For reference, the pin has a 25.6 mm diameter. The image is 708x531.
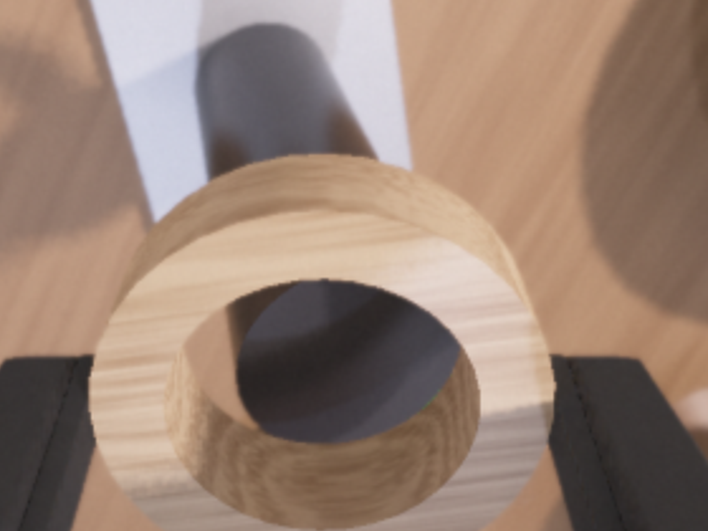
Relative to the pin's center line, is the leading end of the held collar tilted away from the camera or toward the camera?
Away
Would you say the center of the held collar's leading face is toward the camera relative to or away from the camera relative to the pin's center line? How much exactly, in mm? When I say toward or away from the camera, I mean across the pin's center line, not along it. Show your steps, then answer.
Leading end at (322, 334), pin at (352, 358)
Gap along the axis ≈ 4.9 mm
Pushed straight on, it lands at (311, 298)
Its miss has a component of 70.0 px toward the camera
Scale that way ≈ 7.1 px/mm
Offset = 70.0 / 7.1 = 9.9 mm
=> 9.9 mm toward
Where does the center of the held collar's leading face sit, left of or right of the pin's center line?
Left
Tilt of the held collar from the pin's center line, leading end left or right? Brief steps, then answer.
Leading end at (322, 334)
10 mm back along its center line: (322, 420)
If it were straight, that would be at (347, 423)
The difference has a component of 23.8 px left
At about 11.84 px/mm, that's 23.8 / 11.84 = 2.0 mm
Its tail end leans asin(2.0 / 10) = 12° that way, so its leading end points right
=> Right
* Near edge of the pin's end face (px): (325, 270)
